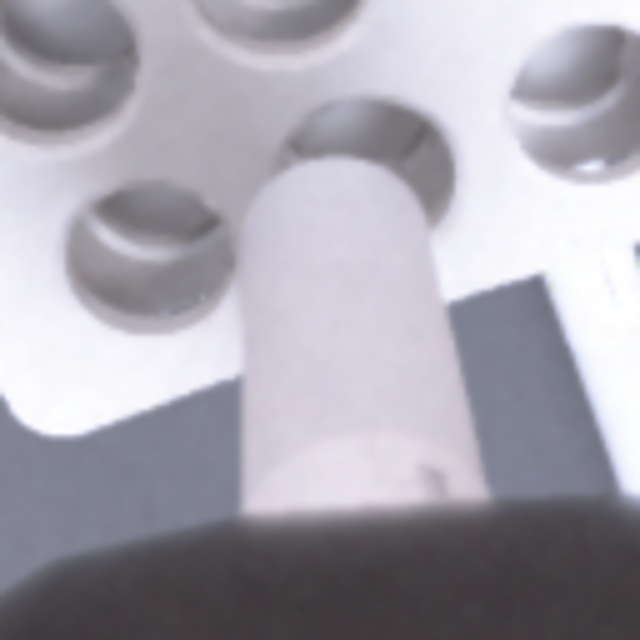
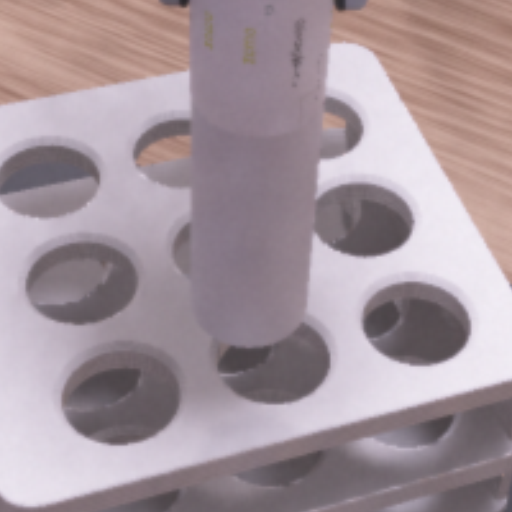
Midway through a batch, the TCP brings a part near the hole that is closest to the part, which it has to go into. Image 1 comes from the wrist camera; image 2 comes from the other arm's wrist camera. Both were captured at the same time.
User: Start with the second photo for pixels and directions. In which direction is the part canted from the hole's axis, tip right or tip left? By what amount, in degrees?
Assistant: left, 0.3°

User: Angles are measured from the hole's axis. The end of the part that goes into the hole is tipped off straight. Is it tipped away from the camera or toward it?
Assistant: away

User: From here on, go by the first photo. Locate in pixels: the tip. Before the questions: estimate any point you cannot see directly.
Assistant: (334, 237)

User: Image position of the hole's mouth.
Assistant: (369, 185)

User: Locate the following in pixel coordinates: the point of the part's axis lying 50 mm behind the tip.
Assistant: (360, 460)

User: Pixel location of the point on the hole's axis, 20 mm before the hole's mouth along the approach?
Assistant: (379, 245)

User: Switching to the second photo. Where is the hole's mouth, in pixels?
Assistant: (273, 354)

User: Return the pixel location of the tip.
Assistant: (249, 304)

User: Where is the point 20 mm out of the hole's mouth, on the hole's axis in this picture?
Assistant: (276, 293)

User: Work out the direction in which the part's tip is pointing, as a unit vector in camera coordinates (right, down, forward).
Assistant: [-0.09, 0.66, 0.75]

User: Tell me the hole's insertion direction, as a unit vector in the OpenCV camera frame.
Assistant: [-0.08, 0.69, 0.72]

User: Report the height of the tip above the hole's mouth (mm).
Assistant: 16.6 mm

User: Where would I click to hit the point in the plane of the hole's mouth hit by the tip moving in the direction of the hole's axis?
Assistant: (247, 354)

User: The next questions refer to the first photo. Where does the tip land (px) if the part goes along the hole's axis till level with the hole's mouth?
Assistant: (329, 188)
